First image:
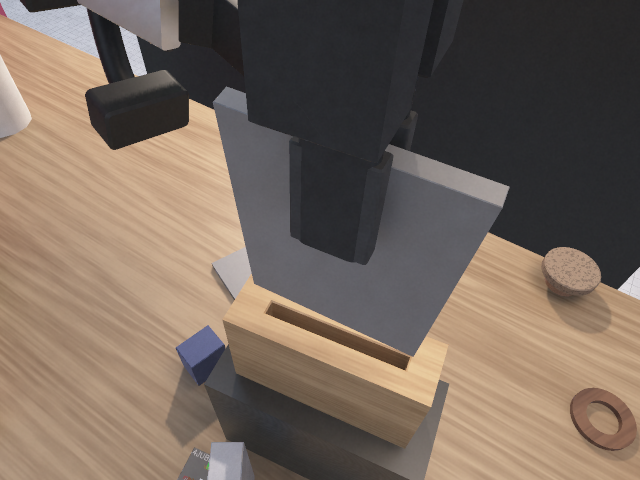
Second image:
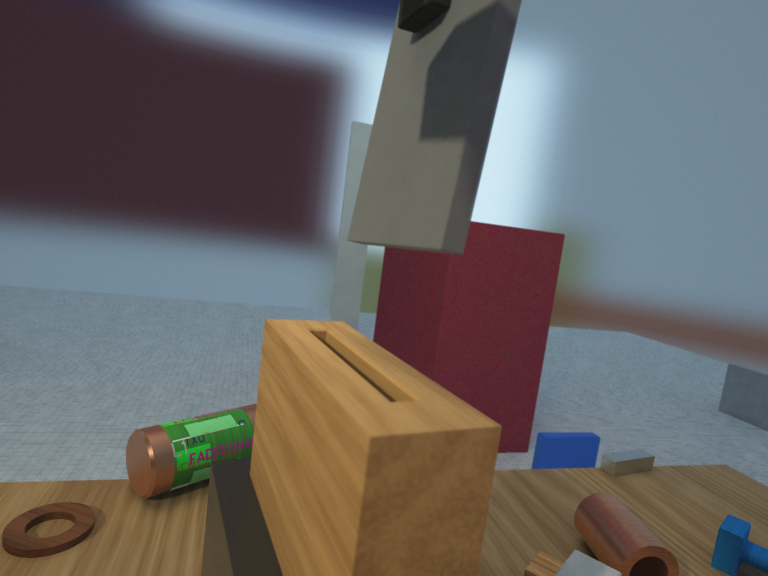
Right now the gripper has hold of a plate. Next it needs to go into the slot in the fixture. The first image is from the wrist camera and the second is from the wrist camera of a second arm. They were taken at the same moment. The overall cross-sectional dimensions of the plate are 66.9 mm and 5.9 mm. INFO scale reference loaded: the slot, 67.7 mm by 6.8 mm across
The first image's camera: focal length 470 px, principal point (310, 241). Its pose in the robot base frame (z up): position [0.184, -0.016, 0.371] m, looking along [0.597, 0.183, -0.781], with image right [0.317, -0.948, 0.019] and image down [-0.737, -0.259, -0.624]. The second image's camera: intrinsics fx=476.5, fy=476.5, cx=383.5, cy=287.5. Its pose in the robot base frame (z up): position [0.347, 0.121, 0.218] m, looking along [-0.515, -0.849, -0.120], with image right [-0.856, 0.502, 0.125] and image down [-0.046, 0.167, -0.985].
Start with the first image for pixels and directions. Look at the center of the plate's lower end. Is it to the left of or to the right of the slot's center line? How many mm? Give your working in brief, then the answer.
Lower end at (333, 312), slot at (335, 334)
Gap along the axis ≈ 33.2 mm
Pushed straight in, it lands at (329, 350)
Its miss has a component of 4.6 px to the left
Scale that way ≈ 2.25 px/mm
Offset = 4.6 / 2.25 = 2.0 mm
=> 2.0 mm left
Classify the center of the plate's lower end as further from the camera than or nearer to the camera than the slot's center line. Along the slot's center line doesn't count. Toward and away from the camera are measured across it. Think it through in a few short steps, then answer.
The first image: lower end at (333, 312), slot at (335, 334)
The second image: lower end at (392, 246), slot at (352, 356)
Let g be the gap along the axis, d the offset away from the first image's camera, and s the offset to the right in the first image
s ≈ -2.0 mm
In the first image it looks 8.0 mm out along the axis: 0.47 g + 0.88 d + 0.01 s = 8.0
In the second image it looks 33.0 mm out along the axis: 0.96 g - 0.17 d + 0.21 s = 33.0
Solving: g = 33.3 mm, d = -8.7 mm
=> Nearer
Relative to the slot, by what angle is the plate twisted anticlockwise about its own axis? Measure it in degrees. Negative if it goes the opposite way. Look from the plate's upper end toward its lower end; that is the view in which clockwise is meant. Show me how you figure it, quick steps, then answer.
Across its lower end, its midline runs from (257, 277) to (416, 350)
Matched to the slot, that would run from (256, 280) to (417, 346)
So it's rolled about 3° clockwise
=> -3
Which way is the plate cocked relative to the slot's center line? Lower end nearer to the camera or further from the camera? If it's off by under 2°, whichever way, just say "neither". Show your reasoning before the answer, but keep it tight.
Lower end at (333, 312)
30 mm back along its center line: (337, 276)
If it were straight, that would be at (338, 267)
The difference has a component of 9.3 px nearer to the camera
At about 2.46 px/mm, that's 9.3 / 2.46 = 3.8 mm
Its upper end leans asin(3.8 / 30) = 7° that way, so its lower end points further from the camera
=> Further
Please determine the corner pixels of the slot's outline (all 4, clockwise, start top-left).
(271, 301), (410, 356), (406, 370), (265, 312)
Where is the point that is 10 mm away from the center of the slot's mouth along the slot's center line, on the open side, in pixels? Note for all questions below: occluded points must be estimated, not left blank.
(337, 323)
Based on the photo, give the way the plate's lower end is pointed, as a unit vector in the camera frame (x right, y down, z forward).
[0.00, 0.52, 0.85]
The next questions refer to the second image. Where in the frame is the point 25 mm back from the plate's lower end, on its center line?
(411, 162)
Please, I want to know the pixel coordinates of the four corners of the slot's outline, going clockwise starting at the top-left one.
(308, 328), (326, 329), (418, 399), (392, 400)
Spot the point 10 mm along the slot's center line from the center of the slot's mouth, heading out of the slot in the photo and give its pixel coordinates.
(356, 323)
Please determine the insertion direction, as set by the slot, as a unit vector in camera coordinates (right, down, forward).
[-0.13, 0.98, 0.12]
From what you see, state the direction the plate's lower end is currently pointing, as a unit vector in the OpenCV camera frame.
[-0.22, 0.97, 0.04]
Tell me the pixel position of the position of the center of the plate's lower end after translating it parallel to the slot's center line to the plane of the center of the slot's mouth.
(378, 356)
